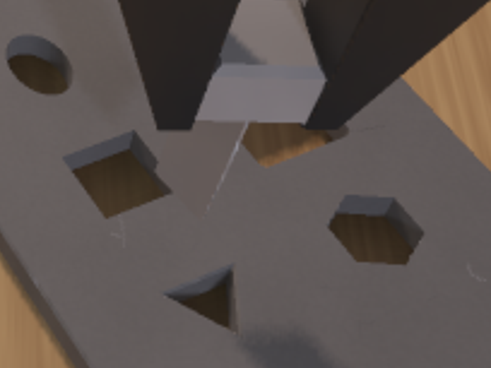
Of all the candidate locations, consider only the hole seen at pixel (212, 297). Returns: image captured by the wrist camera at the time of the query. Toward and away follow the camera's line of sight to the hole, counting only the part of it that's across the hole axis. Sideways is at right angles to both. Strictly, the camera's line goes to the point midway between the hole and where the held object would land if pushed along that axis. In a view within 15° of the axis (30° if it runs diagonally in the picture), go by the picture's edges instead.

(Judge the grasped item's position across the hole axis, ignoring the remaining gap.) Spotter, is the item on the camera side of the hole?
No

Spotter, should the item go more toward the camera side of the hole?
Yes

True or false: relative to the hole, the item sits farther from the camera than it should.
True

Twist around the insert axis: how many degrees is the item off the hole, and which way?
24°, clockwise

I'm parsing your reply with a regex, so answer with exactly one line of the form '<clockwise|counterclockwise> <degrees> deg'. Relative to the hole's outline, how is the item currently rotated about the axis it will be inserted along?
clockwise 24 deg

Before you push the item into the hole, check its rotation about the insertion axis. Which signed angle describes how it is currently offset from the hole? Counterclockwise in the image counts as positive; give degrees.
-24°

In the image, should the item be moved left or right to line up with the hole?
Right

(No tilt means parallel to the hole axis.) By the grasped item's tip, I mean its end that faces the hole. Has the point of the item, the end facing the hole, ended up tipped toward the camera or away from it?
Toward the camera

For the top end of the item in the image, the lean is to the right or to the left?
right

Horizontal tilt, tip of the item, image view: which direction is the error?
Left

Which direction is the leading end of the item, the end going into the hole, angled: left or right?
left
